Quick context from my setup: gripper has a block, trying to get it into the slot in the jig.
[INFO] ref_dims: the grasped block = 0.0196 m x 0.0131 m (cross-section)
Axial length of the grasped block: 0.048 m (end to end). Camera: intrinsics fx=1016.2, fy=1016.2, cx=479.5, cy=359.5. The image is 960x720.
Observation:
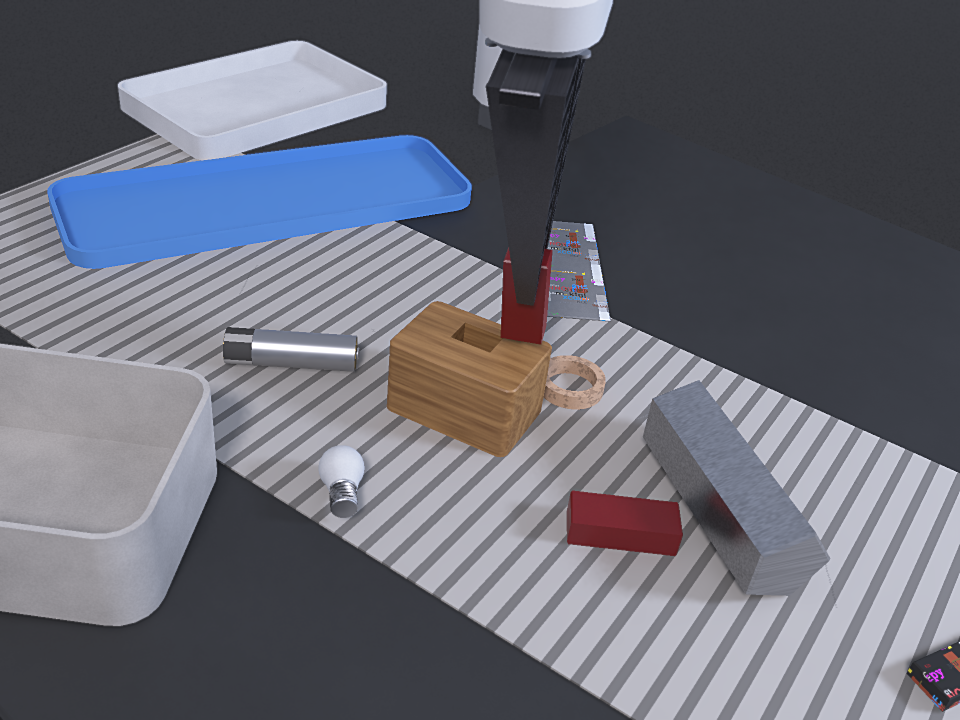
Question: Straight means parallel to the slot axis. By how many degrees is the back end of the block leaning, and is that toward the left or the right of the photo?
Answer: 4°, toward the left.
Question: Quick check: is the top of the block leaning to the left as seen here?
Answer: Yes.
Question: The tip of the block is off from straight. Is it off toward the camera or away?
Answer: away
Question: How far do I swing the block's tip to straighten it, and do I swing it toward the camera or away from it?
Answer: 9°, toward the camera
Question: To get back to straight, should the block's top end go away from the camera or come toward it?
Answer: Away
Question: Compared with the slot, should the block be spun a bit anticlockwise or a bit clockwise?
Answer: clockwise
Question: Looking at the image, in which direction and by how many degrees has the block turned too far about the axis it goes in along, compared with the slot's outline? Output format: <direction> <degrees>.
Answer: counterclockwise 15
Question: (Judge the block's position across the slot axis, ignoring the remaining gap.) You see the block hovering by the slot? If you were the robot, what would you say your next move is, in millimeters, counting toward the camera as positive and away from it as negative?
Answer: +2.9 mm
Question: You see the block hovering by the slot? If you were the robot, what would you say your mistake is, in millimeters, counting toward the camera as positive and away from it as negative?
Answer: -2.9 mm
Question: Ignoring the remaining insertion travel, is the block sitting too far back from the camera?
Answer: Yes.
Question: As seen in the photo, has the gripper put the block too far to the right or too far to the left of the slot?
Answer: It has put it too far to the right.
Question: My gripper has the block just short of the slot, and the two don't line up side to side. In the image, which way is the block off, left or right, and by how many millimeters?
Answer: Right, 21.4 mm
